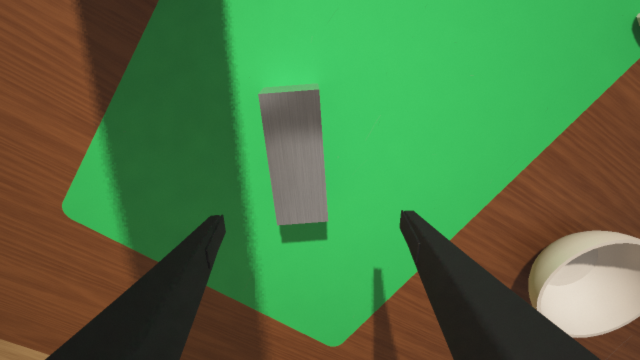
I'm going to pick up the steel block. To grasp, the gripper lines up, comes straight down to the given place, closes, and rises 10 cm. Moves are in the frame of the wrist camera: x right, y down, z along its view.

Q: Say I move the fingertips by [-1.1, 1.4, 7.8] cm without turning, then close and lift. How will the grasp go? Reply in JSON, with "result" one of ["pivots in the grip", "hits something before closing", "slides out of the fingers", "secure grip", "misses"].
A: {"result": "misses"}

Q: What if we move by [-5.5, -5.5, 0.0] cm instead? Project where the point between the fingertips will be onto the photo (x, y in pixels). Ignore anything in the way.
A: [209, 118]

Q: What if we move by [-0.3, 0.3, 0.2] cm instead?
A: [307, 226]

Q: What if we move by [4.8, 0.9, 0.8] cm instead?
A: [398, 235]

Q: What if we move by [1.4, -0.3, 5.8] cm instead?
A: [334, 207]

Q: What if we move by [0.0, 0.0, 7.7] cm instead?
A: [315, 208]
